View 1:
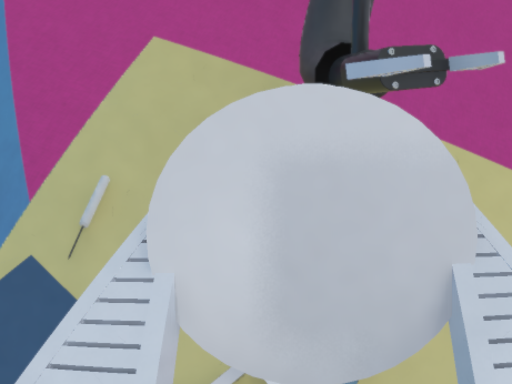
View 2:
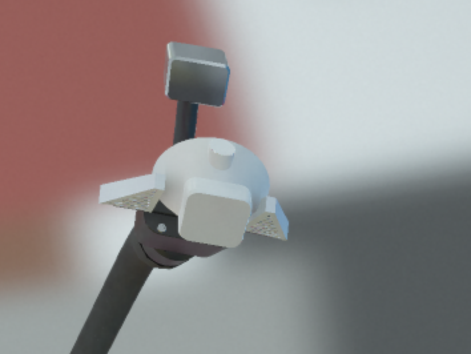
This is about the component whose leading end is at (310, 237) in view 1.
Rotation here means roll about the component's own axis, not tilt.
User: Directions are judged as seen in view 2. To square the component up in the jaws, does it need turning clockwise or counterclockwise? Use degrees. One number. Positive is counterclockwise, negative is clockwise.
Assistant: -2
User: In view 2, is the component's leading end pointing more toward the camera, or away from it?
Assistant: Toward
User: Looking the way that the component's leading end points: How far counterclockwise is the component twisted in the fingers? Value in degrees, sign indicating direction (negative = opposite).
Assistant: -2
